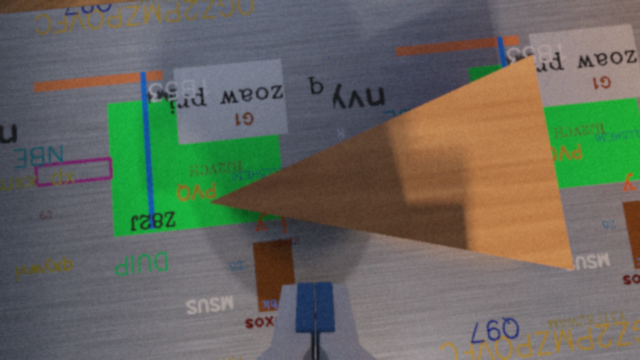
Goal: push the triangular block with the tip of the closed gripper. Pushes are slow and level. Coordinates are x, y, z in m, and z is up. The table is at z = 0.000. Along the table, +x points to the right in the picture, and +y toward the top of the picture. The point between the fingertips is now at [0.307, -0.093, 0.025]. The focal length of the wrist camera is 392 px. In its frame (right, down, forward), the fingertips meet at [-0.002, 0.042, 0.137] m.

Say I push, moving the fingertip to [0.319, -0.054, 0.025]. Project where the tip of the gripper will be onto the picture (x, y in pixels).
[350, 190]

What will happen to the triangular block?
It slides, and turns clockwise by about 15° (seen from above).

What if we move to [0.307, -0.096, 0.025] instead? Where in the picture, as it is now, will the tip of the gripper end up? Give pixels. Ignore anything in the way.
[315, 309]

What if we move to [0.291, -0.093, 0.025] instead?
[271, 301]
